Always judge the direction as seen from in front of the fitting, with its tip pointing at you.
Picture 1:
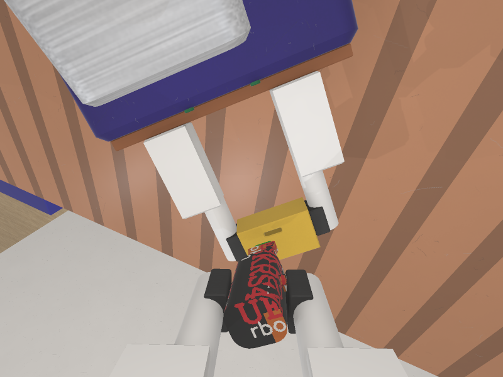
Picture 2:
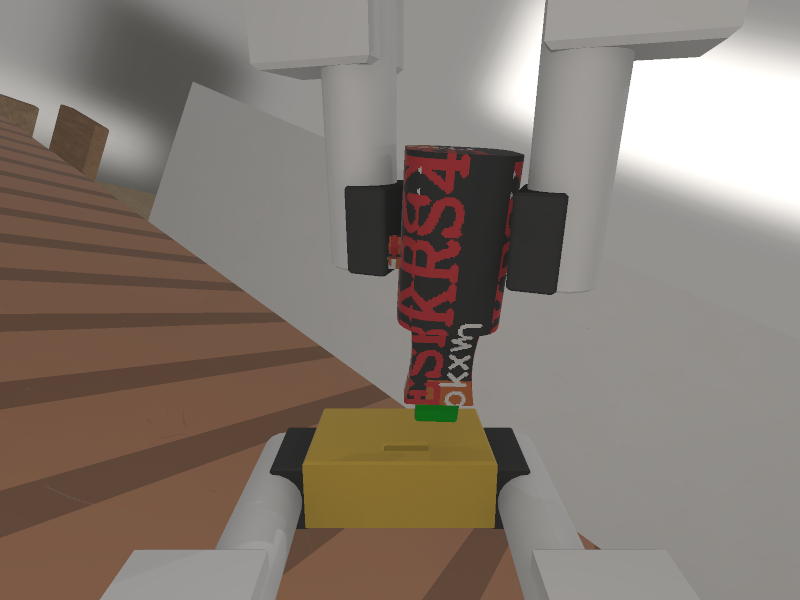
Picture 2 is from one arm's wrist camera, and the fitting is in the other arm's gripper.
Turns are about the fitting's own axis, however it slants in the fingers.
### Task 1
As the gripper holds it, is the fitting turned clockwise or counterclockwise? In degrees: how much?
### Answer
clockwise, 21 degrees
